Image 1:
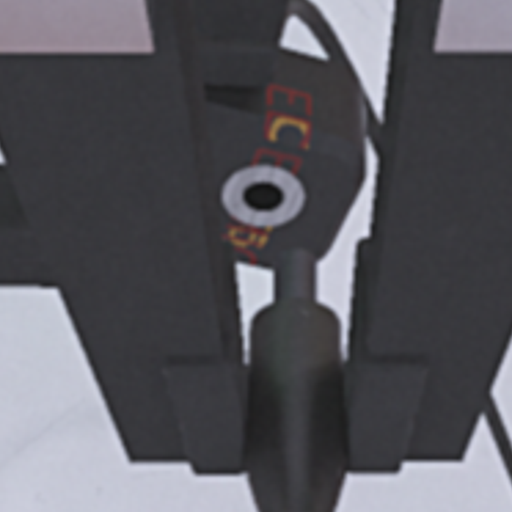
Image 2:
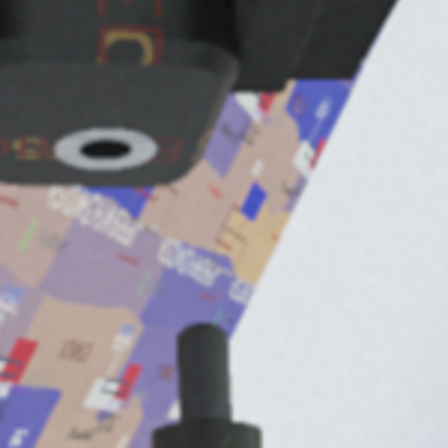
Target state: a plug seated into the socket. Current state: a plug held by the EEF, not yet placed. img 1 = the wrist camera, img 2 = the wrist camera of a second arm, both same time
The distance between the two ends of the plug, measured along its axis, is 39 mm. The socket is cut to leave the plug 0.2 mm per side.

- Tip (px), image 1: (295, 259)
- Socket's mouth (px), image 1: (263, 196)
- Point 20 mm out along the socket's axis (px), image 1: (262, 310)
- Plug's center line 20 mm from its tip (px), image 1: (295, 389)
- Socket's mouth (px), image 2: (105, 149)
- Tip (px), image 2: (201, 328)
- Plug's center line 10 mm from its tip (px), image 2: (206, 422)
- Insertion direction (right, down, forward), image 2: [-0.02, -0.93, 0.38]
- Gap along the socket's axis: 19.5 mm
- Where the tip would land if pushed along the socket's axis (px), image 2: (194, 155)
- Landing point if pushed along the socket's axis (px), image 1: (294, 145)
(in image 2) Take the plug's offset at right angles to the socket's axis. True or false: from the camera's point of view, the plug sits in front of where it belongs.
False
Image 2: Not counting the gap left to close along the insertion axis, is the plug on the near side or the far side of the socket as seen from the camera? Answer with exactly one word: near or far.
far
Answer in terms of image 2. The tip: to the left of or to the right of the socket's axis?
Right
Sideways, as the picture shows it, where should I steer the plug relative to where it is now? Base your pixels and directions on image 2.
Further left
